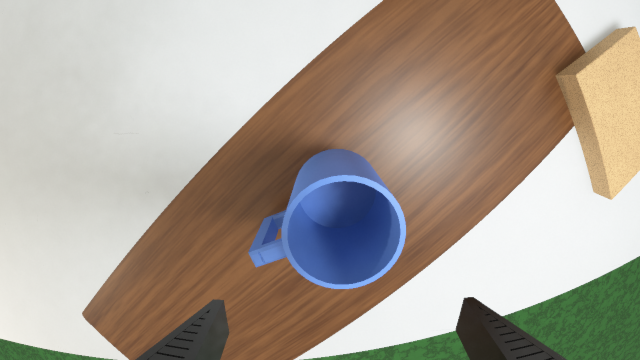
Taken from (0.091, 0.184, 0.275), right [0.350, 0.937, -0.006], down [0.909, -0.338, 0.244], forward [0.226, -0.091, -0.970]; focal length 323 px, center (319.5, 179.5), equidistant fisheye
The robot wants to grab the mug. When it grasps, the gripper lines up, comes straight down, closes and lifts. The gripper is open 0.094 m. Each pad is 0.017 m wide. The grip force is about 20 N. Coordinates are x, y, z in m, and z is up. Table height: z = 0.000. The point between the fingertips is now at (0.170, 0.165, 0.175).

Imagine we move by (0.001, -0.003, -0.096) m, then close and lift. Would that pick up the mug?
Yes
